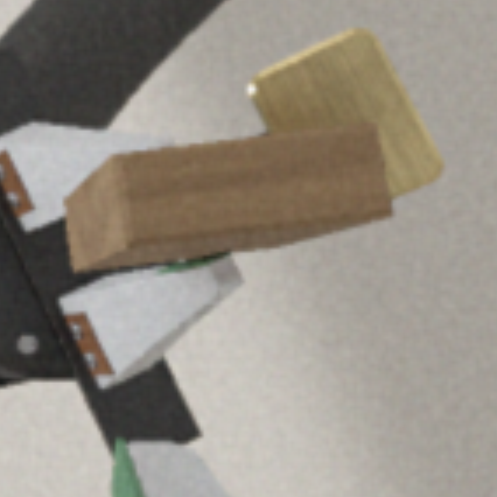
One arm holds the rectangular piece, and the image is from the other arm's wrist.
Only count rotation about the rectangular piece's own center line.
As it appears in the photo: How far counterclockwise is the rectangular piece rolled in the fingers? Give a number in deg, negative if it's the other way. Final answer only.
-18

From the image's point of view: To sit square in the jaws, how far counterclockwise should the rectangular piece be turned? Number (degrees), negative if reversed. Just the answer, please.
18

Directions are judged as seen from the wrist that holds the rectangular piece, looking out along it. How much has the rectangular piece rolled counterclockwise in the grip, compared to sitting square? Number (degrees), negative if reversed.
18

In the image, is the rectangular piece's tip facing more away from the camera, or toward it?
toward
